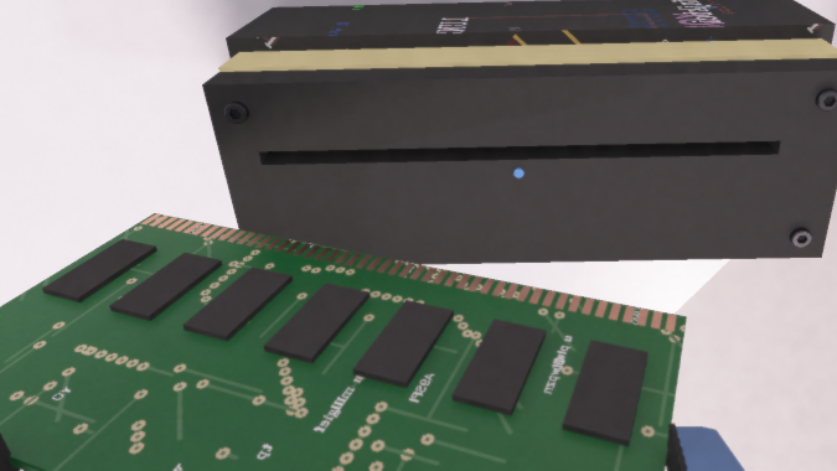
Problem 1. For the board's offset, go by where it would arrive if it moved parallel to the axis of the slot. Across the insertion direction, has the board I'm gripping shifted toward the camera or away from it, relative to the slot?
It has shifted away from the camera.
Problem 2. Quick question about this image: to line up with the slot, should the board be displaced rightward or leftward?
It should be displaced rightward.
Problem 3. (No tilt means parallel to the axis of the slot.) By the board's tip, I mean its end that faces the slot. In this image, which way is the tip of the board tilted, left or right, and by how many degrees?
Right, 18.3 degrees
